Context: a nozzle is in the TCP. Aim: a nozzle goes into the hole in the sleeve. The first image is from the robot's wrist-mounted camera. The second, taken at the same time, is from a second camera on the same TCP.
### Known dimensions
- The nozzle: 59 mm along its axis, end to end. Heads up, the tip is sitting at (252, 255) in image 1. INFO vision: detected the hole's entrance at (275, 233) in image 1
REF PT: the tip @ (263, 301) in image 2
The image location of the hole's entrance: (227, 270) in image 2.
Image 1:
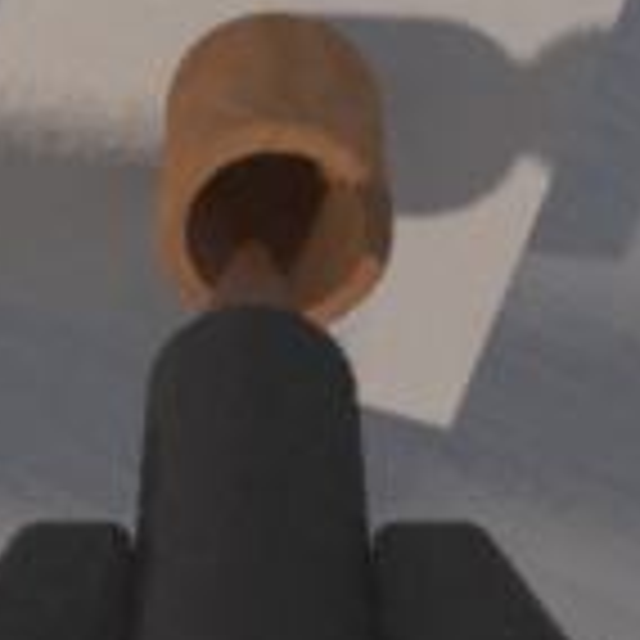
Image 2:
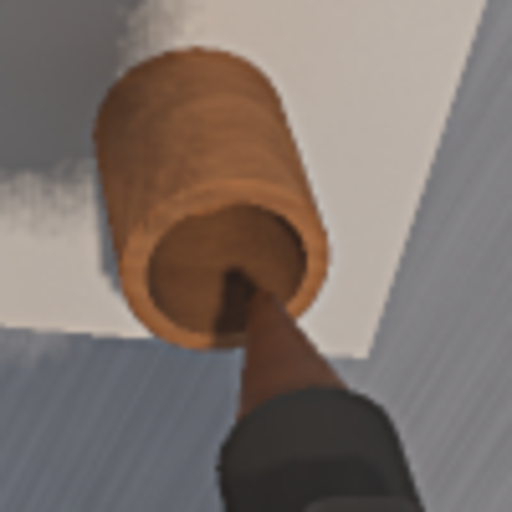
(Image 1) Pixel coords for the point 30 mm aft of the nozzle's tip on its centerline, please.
(252, 542)
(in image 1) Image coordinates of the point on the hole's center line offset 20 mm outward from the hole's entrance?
(278, 399)
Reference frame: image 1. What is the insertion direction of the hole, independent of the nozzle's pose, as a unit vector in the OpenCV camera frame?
[0.00, -0.35, 0.94]
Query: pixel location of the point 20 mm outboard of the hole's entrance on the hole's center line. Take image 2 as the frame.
(276, 454)
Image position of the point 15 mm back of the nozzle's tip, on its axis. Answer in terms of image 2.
(303, 443)
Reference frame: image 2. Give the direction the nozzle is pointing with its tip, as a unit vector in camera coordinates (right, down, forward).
[-0.21, -0.52, 0.83]
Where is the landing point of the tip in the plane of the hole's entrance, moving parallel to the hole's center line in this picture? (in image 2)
(248, 249)
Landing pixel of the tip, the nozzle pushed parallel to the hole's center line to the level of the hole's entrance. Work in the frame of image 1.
(252, 210)
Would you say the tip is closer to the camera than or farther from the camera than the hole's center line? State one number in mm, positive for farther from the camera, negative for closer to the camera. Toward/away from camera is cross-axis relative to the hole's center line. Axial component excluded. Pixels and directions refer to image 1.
-2
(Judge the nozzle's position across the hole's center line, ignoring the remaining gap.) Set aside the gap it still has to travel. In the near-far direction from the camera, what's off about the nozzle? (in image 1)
It's too near the camera.
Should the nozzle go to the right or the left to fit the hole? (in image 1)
It should go to the right.
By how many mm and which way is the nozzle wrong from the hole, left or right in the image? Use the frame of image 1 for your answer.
1 mm left
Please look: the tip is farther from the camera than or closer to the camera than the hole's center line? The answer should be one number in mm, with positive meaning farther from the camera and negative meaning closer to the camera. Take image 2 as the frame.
-1
